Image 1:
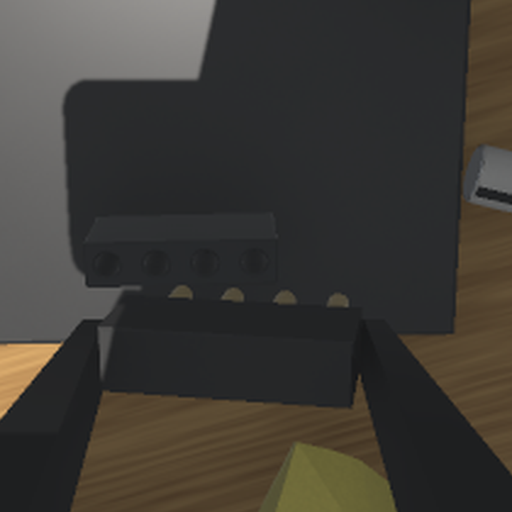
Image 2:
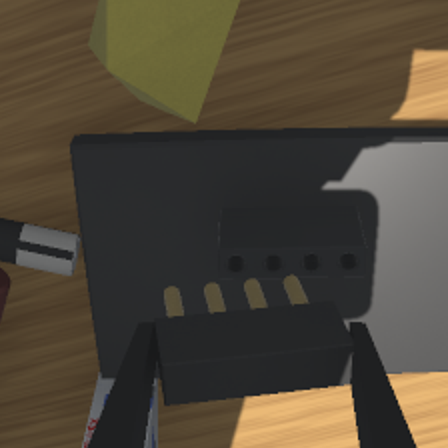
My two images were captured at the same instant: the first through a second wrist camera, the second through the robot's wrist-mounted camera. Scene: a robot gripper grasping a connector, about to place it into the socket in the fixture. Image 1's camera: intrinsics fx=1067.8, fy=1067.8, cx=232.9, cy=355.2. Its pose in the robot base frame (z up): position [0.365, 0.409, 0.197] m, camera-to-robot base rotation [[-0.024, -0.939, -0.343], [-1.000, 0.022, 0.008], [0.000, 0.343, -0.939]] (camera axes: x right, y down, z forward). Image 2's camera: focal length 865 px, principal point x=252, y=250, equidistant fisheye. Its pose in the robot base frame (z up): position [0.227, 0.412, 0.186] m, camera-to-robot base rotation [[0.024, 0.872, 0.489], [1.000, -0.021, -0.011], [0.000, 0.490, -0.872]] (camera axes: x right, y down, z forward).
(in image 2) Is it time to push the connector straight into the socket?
No. Swing the connector's back end 10° left, pivoting on its leading end. Shift the connector 12.6 mm right and 2.4 mm away from the camera. Then slide it straight in.
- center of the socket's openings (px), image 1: x=180, y=263
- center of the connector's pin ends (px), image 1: x=259, y=299
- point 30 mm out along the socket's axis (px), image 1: x=170, y=321
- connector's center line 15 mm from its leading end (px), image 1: x=242, y=331
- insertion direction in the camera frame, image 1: [0.00, -0.34, 0.94]
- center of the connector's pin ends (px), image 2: x=231, y=287
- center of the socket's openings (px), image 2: x=292, y=263
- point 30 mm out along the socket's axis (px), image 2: x=299, y=346
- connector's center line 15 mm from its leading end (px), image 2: x=244, y=329
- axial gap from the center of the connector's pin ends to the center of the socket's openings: 12.9 mm
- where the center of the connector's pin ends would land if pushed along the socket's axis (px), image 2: x=233, y=255
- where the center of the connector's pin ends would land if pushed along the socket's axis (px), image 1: x=257, y=276

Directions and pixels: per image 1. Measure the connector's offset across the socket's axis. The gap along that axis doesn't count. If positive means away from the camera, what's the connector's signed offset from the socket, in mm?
+1.4 mm

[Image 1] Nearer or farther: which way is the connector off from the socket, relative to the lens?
Farther
